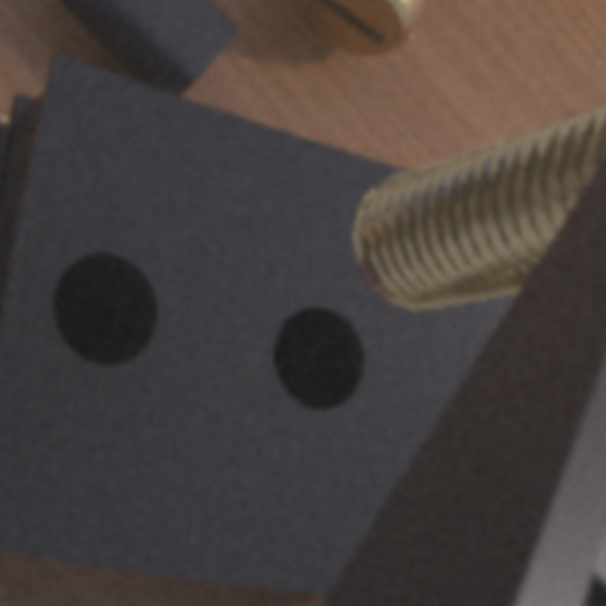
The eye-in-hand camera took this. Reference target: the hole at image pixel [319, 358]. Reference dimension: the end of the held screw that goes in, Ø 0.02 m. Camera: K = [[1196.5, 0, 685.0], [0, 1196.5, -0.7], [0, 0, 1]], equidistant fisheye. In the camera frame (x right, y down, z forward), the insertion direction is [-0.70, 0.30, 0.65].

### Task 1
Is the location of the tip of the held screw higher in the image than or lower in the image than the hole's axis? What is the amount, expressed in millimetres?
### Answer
higher, 16.6 mm
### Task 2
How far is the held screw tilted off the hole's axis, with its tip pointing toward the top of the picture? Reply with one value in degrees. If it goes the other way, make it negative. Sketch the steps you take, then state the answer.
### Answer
Tip at x=408, y=242
30 mm back along its center line: x=531, y=212
If it were straight, that would be at x=532, y=208
The difference has a component of 3.1 px toward the bottom of the picture
At about 7.86 px/mm, that's 3.1 / 7.86 = 0.4 mm
Its rear end leans asin(0.4 / 30) = 1° that way, so its tip points toward the top of the picture
Answer: 1
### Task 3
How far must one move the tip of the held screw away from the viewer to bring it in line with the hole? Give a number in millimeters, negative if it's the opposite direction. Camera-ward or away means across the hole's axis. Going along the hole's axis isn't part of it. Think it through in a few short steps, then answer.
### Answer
Tip at x=408, y=242, hole at x=319, y=358
Gap along the axis ≈ 72.4 mm
Pushed straight in, it lands at x=215, y=292
Its miss has a component of 88.7 px toward the viewer
Scale that way ≈ 4.43 px/mm
Offset = 88.7 / 4.43 = 20.0 mm
Answer: 20.0
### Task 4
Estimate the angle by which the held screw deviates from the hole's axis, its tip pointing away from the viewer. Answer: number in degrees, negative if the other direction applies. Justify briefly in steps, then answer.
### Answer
Tip at x=408, y=242
30 mm back along its center line: x=531, y=212
If it were straight, that would be at x=532, y=208
The difference has a component of 2.3 px toward the viewer
At about 6.1 px/mm, that's 2.3 / 6.1 = 0.4 mm
Its rear end leans asin(0.4 / 30) = 1° that way, so its tip points away from the viewer
Answer: 1
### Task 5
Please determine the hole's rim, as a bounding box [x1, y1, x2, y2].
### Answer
[273, 307, 364, 409]
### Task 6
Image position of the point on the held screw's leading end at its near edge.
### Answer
x=355, y=250
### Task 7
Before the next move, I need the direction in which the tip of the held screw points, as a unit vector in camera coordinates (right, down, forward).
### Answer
[-0.70, 0.28, 0.66]
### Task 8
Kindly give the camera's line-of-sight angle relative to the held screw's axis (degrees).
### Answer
32°
